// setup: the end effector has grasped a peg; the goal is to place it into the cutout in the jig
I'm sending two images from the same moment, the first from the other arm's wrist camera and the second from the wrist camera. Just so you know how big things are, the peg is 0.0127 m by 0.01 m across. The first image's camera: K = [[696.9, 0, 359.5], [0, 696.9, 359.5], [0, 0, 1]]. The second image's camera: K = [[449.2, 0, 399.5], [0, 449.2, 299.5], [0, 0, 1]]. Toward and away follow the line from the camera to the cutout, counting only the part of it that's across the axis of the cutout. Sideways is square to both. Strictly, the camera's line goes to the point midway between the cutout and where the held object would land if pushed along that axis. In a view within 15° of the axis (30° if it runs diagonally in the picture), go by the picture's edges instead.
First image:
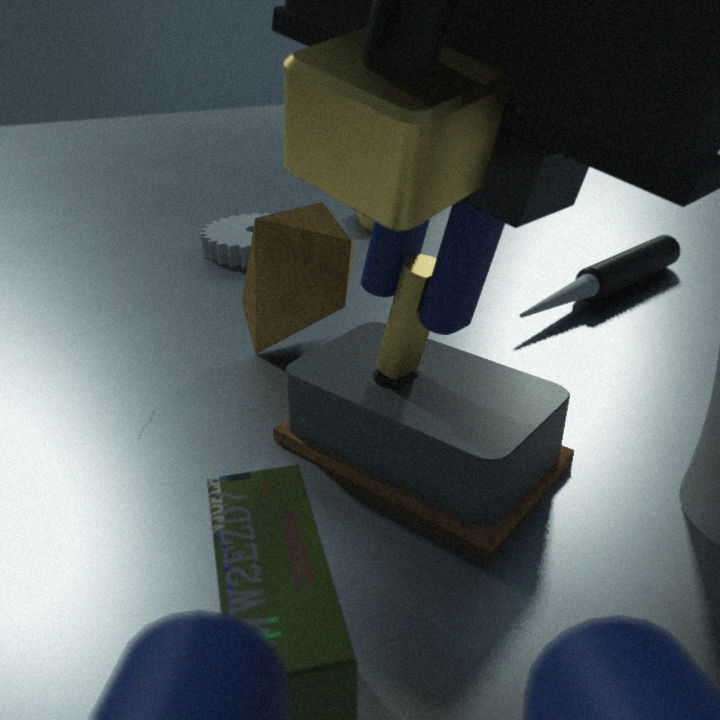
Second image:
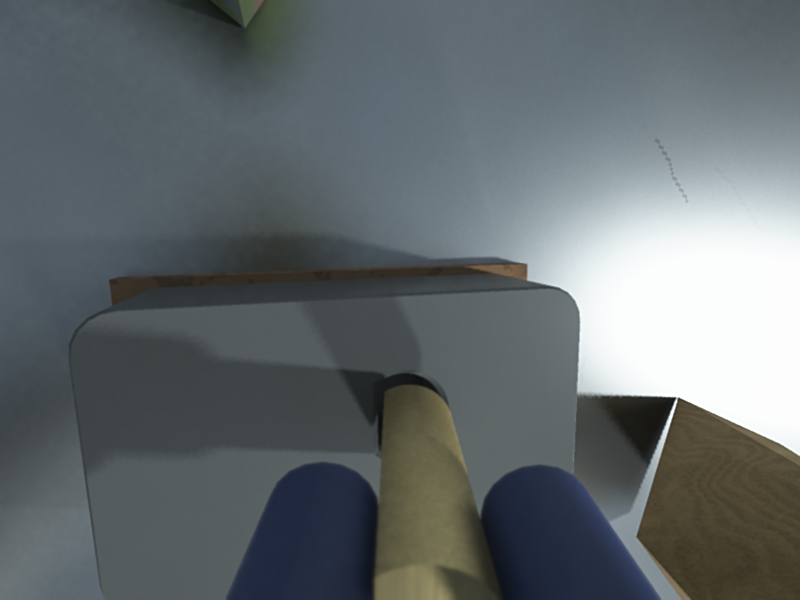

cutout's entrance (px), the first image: [397, 376]
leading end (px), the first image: [398, 367]
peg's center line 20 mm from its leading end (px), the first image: [414, 308]
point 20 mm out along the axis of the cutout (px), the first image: [399, 314]
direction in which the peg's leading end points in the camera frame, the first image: [-0.20, 0.80, 0.57]
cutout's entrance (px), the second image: [403, 416]
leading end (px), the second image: [408, 425]
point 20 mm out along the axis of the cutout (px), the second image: [447, 489]
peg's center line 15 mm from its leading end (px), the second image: [413, 488]
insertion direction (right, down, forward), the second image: [-0.24, -0.15, 0.96]
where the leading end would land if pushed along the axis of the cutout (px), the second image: [403, 416]
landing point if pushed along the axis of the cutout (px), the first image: [397, 376]
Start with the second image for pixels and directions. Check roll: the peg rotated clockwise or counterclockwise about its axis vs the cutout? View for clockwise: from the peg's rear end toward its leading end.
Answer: clockwise
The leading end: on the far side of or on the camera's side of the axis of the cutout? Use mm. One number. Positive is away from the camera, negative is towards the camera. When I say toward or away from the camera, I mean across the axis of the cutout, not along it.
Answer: 0.1
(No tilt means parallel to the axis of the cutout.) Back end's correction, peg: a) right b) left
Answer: a
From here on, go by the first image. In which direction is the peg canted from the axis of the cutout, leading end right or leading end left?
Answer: left
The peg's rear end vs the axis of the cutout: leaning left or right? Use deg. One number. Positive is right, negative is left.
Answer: 12
